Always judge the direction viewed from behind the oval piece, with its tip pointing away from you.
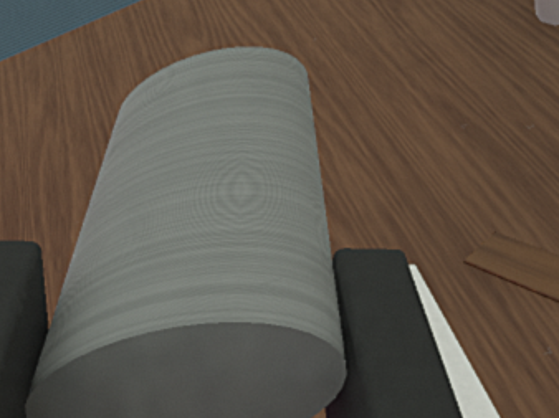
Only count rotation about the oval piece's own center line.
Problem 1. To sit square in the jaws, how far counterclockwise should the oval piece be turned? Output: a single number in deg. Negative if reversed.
-20

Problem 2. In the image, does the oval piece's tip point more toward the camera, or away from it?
away
